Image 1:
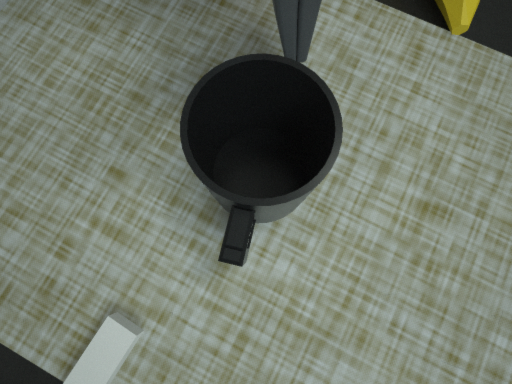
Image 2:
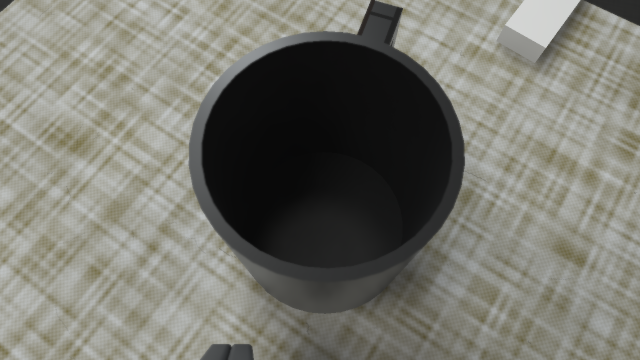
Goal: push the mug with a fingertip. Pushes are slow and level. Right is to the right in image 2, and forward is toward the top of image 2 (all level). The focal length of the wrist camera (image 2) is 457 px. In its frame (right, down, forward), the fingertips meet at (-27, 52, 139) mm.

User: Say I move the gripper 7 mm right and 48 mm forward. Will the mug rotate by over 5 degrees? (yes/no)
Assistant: yes

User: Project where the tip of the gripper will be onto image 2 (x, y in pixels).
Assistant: (261, 201)

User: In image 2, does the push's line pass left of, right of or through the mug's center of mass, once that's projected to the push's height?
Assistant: Left of it

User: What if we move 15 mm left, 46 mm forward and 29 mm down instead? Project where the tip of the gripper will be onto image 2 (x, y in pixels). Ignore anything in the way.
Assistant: (214, 228)

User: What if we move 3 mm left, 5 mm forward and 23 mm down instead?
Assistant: (236, 335)

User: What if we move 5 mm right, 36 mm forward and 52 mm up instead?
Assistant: (224, 177)

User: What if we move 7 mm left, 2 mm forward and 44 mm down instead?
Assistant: (234, 345)
